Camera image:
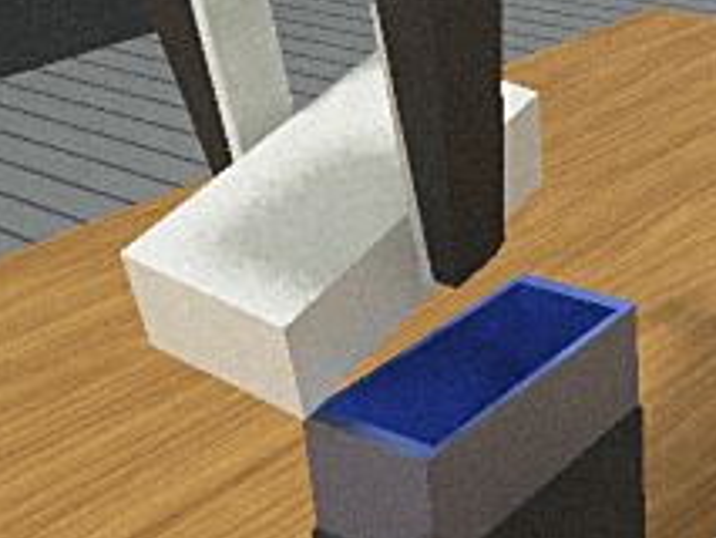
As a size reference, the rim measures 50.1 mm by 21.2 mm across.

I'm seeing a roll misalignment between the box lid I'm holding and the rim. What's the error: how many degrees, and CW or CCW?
2° CCW
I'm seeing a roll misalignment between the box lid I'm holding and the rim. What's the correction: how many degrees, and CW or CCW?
2° CW
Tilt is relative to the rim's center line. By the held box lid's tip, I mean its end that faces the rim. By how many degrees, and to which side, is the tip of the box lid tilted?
2° to the right
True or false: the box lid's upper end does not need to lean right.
false
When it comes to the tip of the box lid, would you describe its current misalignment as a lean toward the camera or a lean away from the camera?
Away
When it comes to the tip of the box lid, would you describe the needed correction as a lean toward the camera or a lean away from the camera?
Toward
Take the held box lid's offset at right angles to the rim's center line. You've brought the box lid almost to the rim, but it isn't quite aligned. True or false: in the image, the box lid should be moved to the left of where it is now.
False
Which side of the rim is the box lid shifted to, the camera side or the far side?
The far side, 11.4 mm.
